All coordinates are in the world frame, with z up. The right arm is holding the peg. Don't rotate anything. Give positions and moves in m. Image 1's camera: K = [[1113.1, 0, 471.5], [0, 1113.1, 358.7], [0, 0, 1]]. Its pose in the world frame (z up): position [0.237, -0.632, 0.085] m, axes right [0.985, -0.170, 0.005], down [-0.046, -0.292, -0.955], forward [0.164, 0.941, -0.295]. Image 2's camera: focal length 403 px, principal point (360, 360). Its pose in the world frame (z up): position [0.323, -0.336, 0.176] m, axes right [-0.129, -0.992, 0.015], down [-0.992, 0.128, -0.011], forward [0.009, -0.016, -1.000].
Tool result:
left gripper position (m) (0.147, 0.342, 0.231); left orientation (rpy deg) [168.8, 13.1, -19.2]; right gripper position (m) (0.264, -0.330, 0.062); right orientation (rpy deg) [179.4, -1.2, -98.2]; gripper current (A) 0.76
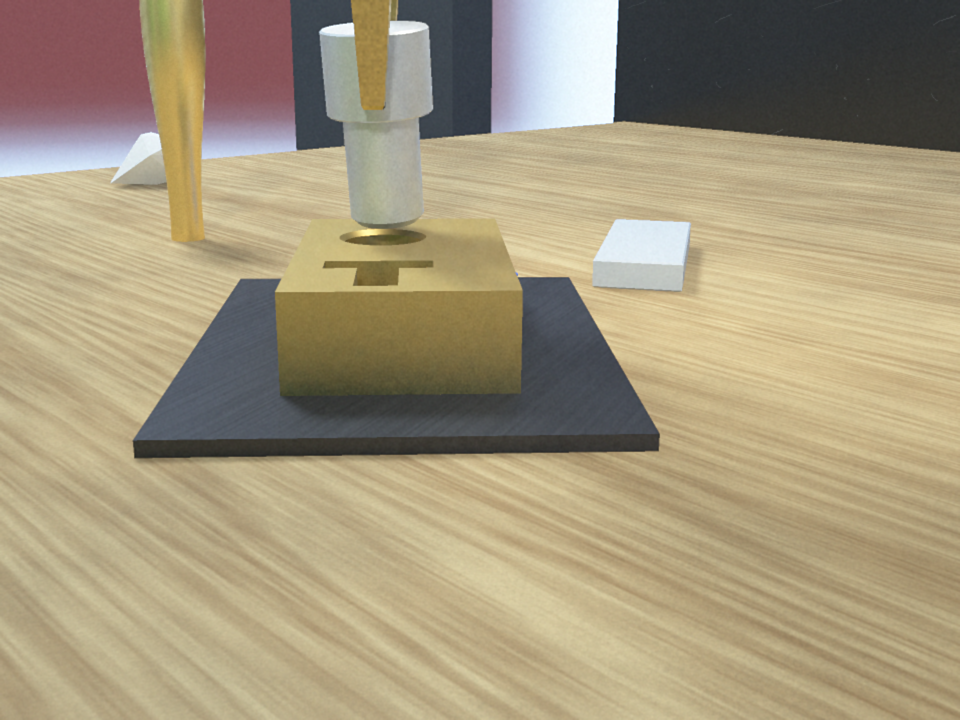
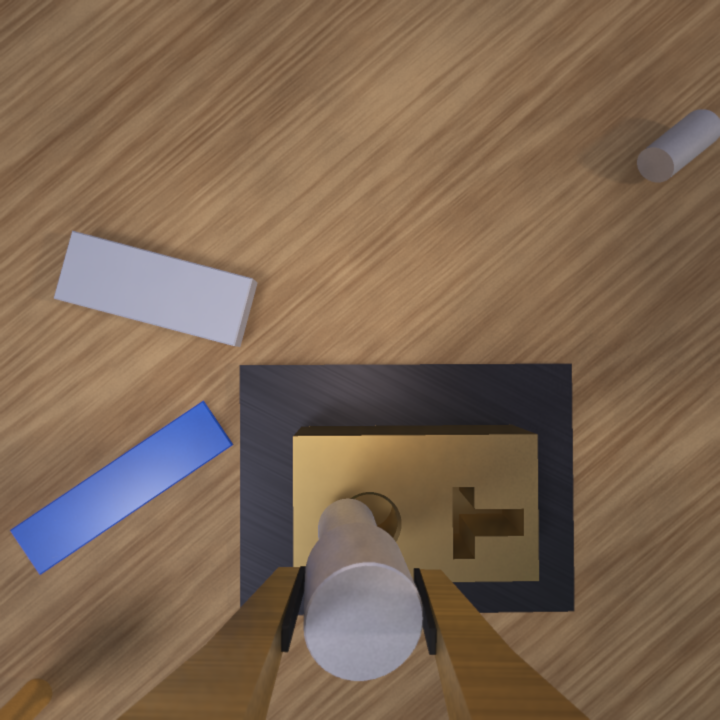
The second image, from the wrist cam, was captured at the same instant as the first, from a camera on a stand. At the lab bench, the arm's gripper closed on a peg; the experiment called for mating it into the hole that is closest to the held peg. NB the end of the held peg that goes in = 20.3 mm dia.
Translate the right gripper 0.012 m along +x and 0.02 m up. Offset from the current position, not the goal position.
(0.012, 0.000, 0.020)
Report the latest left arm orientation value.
[168.8, 13.1, -19.2]
